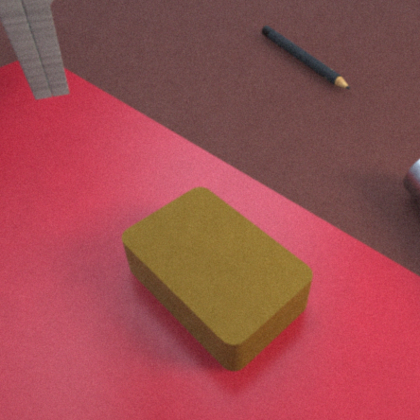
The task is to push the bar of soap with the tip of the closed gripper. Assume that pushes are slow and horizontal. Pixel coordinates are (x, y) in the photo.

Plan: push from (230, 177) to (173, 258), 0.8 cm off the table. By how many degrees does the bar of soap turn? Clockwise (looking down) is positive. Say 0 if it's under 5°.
-41
